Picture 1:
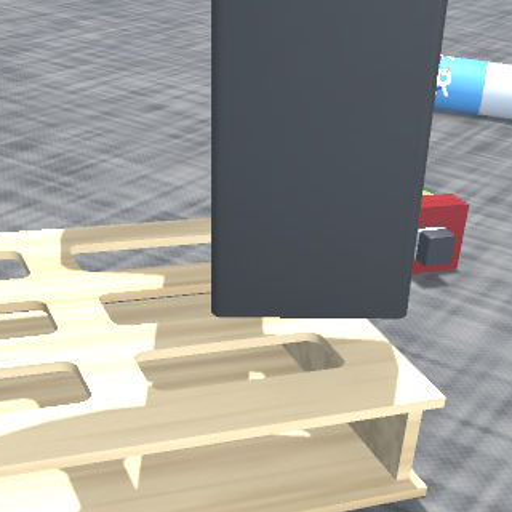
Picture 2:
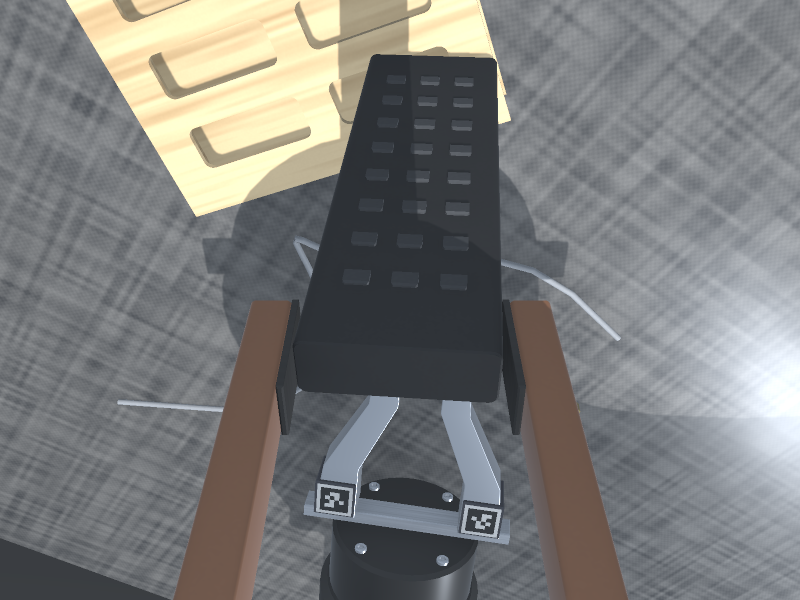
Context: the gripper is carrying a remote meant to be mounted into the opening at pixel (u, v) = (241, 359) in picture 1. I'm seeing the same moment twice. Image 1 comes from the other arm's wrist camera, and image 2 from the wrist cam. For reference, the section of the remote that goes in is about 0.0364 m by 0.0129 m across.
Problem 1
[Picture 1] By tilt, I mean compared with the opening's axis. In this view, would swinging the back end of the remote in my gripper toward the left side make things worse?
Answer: Yes
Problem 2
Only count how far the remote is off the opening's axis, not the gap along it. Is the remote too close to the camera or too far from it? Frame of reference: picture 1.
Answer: Too far
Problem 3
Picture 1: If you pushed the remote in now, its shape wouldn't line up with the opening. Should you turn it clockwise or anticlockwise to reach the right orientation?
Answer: Turn it anticlockwise.
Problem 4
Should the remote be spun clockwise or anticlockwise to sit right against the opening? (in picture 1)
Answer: anticlockwise
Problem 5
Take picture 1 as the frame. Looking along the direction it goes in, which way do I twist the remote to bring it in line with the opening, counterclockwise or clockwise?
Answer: Twist it 19.6° counterclockwise.
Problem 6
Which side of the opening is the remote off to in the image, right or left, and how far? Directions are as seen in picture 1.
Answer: Right, 11.4 mm
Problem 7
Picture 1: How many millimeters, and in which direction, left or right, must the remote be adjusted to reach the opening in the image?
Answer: 11.4 mm, left
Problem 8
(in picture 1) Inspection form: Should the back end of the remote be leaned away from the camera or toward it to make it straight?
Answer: The back end should be leaned 3.3° away from the camera.
